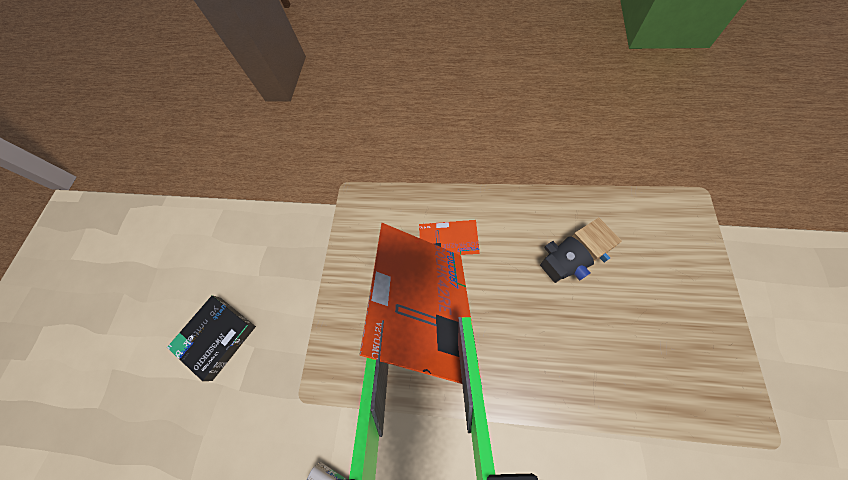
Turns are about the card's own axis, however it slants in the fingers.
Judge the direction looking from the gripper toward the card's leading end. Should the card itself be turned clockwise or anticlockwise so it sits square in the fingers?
anticlockwise
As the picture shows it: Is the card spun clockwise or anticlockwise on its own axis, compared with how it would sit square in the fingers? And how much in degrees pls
31° clockwise
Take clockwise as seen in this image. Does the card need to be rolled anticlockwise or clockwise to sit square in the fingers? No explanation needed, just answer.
anticlockwise
